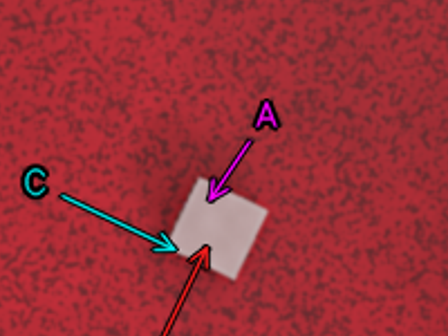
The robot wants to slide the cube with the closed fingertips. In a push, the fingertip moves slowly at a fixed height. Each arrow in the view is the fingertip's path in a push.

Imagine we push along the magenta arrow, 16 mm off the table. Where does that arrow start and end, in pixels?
From (249, 141) to (210, 199)

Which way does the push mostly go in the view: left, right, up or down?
down

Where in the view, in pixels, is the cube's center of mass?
(214, 228)

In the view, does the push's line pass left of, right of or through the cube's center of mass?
Left of it

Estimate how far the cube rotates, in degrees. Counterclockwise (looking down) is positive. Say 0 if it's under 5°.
26
